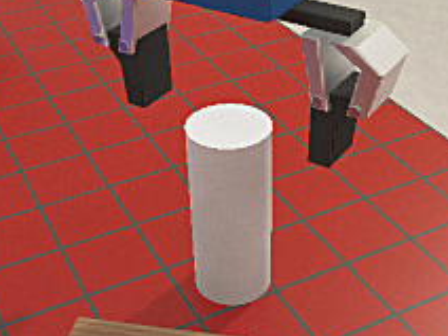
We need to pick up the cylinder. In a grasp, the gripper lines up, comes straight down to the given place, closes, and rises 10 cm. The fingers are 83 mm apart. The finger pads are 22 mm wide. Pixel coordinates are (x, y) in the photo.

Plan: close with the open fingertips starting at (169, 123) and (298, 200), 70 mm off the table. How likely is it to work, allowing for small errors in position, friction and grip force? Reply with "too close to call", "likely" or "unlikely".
likely
